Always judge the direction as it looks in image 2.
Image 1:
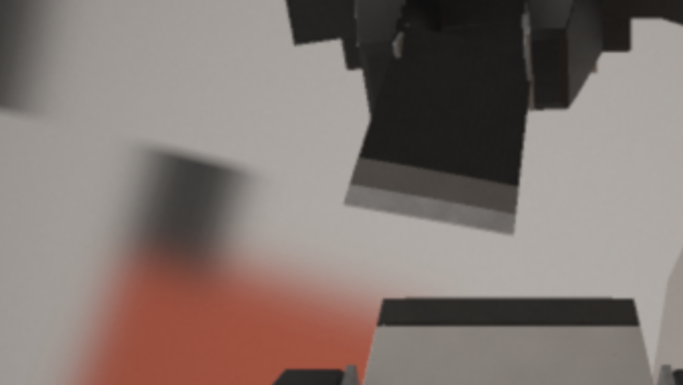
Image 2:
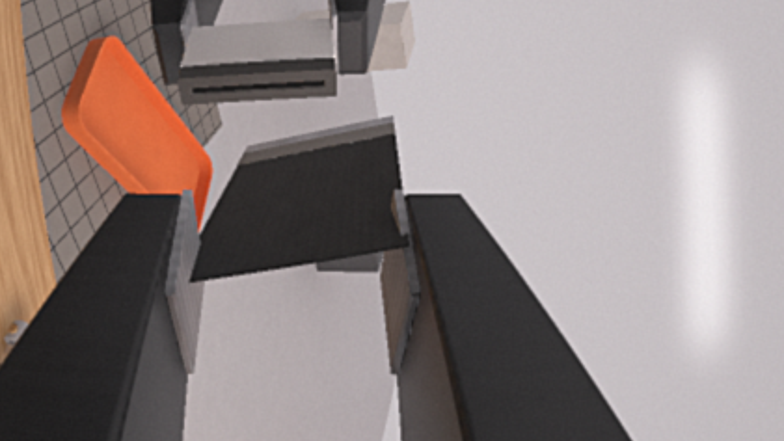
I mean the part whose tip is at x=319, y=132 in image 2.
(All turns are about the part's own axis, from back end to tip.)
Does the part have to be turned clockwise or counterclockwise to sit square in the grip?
Clockwise
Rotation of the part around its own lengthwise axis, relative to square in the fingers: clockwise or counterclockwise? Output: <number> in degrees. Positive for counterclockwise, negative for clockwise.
15
